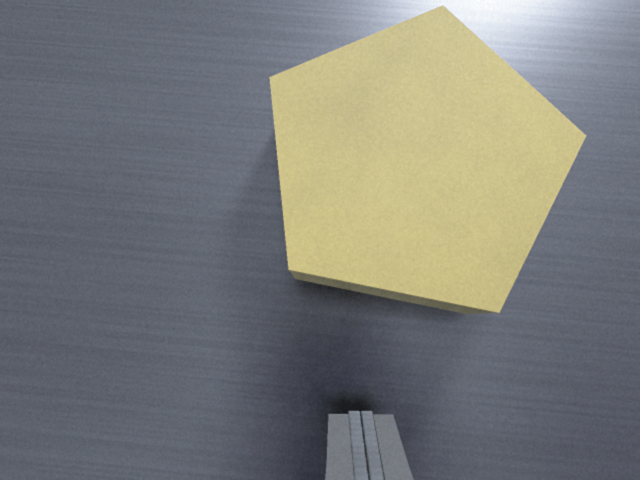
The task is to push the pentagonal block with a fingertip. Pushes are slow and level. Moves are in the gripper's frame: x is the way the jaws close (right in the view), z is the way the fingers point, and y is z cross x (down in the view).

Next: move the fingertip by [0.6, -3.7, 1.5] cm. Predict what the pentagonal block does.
It slides along with almost no turn.

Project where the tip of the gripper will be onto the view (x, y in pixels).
[384, 245]

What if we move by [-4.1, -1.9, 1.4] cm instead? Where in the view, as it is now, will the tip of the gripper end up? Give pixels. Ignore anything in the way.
[177, 323]

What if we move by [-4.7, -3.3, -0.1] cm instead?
[112, 281]

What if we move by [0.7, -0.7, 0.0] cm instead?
[393, 408]
